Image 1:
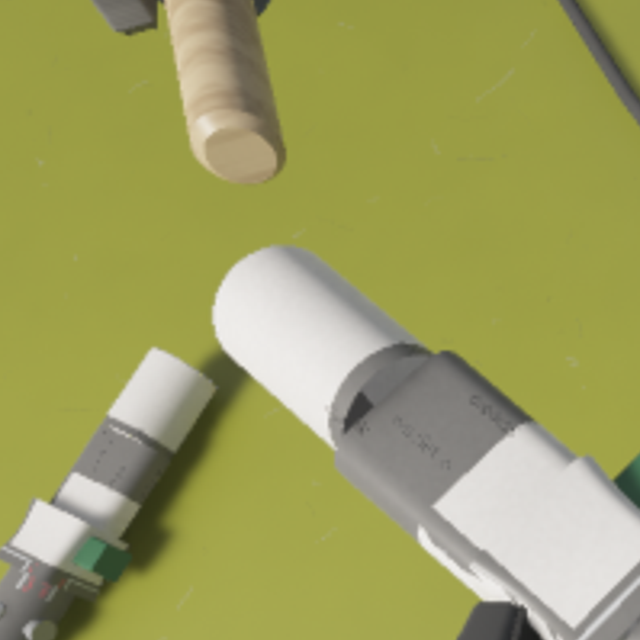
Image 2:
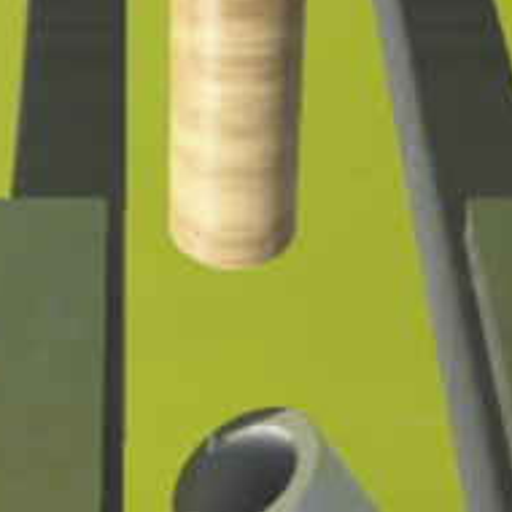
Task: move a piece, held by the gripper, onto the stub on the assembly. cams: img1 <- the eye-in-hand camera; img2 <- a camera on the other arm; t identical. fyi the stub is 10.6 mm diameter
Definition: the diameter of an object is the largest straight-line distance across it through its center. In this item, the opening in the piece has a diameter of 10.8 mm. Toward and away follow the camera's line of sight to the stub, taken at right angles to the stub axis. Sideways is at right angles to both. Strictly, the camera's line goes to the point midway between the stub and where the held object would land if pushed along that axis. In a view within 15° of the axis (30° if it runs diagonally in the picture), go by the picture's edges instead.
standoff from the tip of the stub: 26 mm
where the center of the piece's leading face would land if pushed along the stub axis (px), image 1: (244, 140)

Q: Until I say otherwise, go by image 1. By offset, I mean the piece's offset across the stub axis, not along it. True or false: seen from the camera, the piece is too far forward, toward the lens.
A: True
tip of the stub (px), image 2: (232, 236)
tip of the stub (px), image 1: (241, 156)
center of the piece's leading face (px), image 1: (278, 309)
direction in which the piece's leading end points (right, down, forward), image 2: [-0.51, -0.74, -0.45]

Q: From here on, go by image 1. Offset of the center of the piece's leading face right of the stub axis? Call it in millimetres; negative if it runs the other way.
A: 1
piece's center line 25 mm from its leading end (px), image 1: (420, 431)
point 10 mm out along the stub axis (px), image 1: (253, 218)

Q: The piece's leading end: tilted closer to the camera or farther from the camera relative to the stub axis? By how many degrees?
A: 13° farther

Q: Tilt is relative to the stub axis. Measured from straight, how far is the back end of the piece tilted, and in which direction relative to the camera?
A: 13°, toward the camera
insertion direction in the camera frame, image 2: [0.00, -0.85, -0.52]
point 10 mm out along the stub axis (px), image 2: (230, 326)

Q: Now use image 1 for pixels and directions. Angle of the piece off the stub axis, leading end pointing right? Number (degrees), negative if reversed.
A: -28

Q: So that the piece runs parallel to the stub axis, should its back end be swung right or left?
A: left
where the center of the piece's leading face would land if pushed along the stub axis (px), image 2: (251, 251)
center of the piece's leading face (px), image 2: (244, 474)
